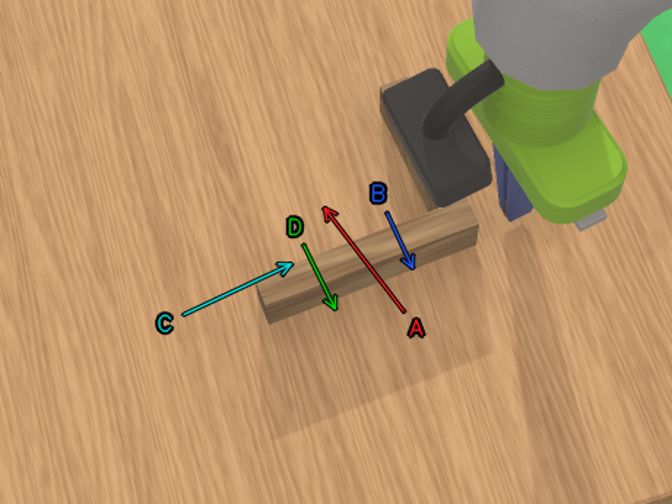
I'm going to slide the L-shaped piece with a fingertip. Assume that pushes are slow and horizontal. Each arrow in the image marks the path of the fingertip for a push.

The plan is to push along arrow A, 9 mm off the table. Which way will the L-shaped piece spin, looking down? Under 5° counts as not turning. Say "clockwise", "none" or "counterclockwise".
clockwise
